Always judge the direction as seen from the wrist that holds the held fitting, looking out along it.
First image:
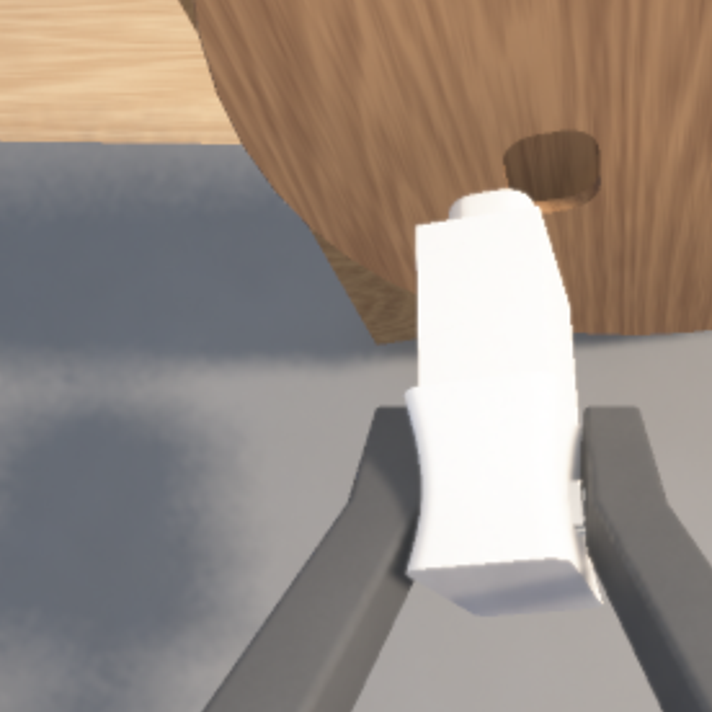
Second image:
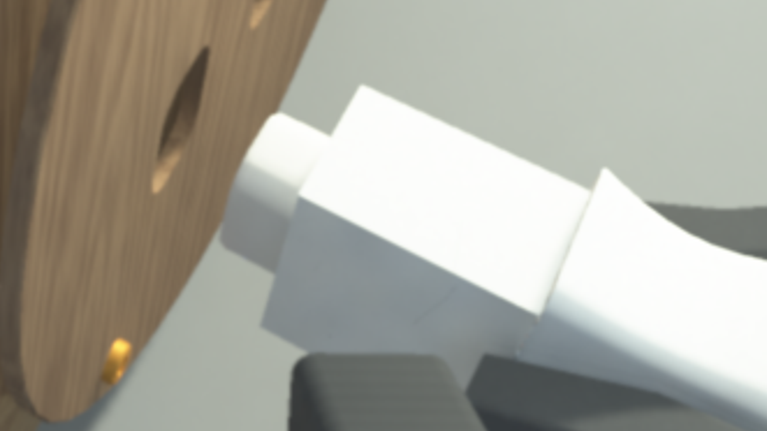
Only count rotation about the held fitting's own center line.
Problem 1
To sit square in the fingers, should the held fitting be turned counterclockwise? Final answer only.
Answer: no
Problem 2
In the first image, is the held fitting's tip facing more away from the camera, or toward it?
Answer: away
